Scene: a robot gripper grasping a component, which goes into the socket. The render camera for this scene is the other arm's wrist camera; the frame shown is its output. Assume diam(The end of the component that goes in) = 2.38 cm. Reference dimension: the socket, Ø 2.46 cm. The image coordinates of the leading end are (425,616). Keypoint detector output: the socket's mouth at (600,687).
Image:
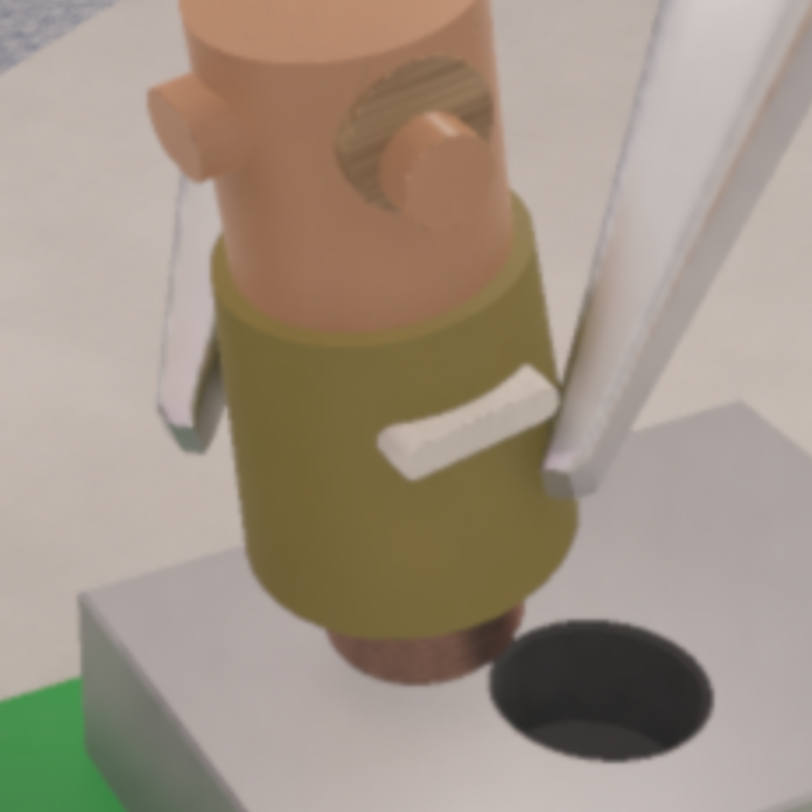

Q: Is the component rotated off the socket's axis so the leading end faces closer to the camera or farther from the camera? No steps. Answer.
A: Farther

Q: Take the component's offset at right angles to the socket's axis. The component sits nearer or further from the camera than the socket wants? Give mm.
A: Further, 4.3 mm.

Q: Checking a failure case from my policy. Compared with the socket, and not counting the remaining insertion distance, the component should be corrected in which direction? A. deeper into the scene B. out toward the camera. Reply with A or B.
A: B

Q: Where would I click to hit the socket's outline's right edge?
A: (705,696)

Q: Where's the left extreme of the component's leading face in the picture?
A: (330,617)

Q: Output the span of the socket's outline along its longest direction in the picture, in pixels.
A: 211 px

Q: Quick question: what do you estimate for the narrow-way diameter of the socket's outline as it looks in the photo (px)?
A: 131 px

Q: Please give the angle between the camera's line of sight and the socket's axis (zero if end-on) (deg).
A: 51°

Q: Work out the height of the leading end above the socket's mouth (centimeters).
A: 0.51 cm

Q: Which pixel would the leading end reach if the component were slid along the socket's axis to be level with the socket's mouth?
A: (423,650)
